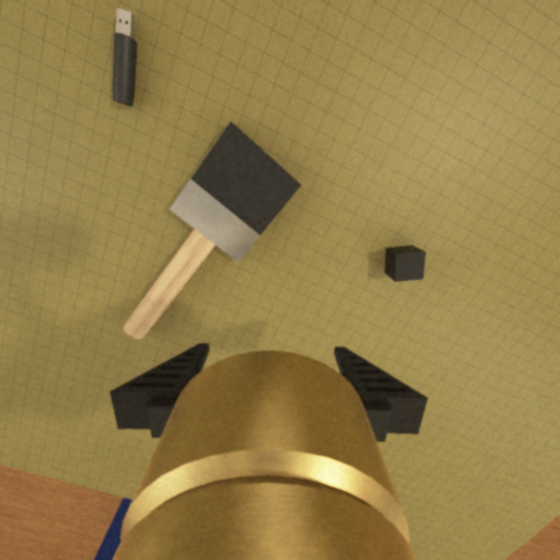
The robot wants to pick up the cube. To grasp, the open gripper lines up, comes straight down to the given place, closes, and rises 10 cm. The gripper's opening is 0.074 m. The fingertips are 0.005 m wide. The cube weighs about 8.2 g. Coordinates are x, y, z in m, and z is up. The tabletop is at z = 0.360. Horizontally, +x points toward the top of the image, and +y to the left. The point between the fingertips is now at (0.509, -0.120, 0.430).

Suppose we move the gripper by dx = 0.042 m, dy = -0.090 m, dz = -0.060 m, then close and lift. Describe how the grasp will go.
It's held firmly, and lifts cleanly.
